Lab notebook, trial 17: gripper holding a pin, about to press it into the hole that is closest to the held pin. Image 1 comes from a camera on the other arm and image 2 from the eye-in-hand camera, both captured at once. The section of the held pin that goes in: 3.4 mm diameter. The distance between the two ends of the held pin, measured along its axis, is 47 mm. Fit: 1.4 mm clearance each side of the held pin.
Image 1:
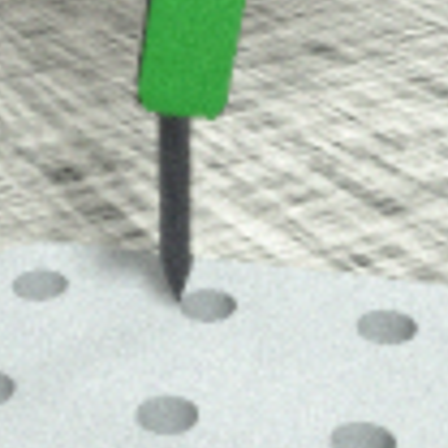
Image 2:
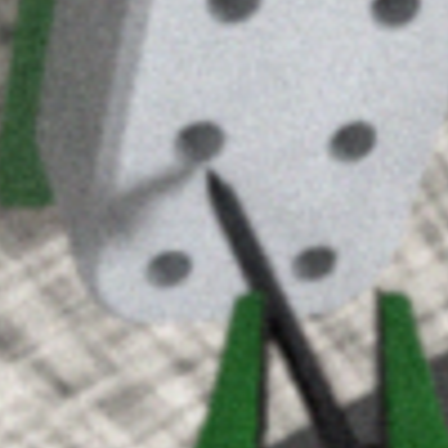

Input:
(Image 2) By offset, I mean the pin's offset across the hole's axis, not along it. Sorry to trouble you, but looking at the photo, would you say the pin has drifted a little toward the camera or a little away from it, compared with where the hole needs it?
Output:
away

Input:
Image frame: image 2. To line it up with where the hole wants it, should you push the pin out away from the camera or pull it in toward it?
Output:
Pull in
